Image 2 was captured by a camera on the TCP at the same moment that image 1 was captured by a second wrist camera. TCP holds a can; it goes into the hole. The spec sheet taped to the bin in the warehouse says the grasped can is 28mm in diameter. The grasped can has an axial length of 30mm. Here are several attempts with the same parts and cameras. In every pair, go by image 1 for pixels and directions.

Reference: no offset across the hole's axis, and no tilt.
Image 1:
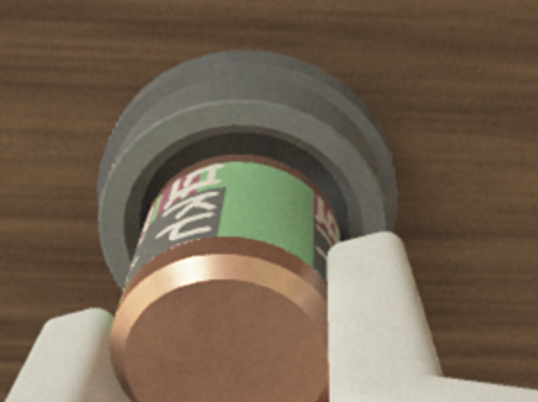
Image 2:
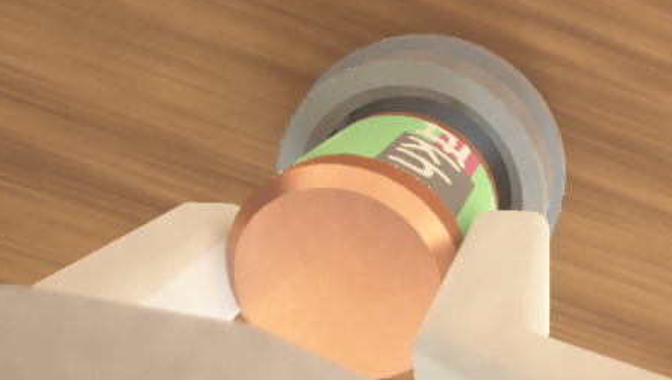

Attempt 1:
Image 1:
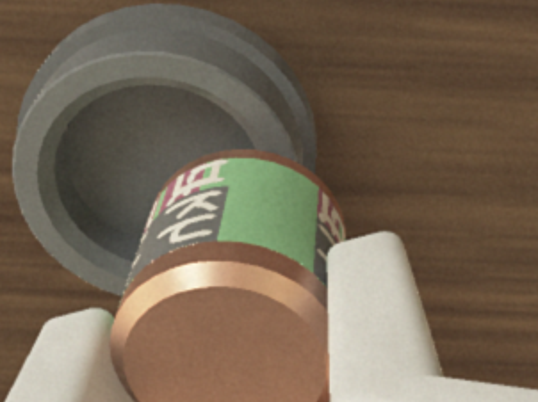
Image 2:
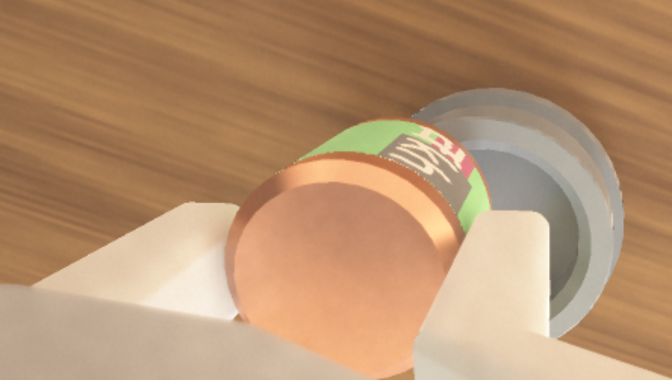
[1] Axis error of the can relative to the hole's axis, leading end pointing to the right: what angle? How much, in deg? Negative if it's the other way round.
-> 1
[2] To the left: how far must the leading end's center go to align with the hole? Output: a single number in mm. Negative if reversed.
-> 14.4
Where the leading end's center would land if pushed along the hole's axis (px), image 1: (251, 212)
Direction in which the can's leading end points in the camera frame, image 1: [0.02, -0.49, 0.87]
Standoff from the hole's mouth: 4.1 mm

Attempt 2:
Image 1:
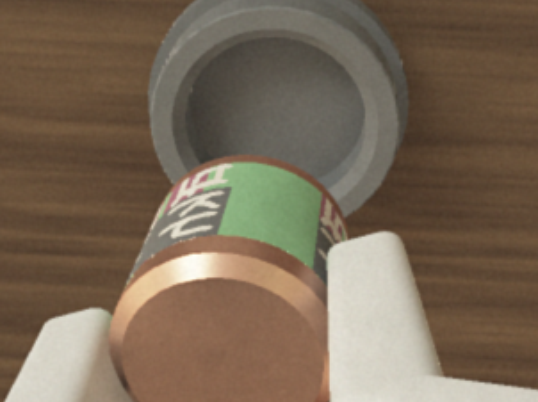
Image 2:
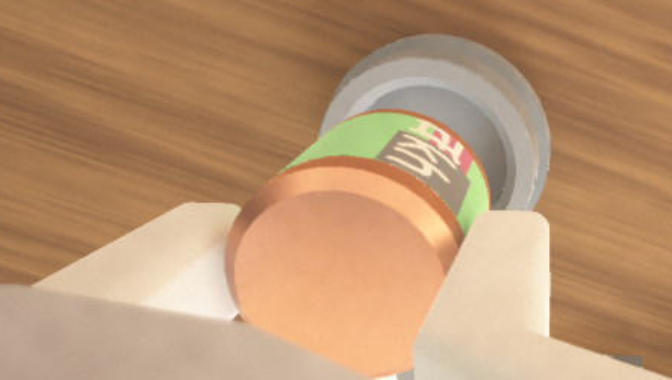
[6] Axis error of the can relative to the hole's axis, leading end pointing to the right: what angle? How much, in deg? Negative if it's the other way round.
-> 2
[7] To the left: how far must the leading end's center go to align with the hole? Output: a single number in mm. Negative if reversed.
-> -0.6
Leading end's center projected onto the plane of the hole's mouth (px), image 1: (267, 156)
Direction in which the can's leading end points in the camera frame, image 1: [0.04, -0.42, 0.91]
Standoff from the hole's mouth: 27.4 mm
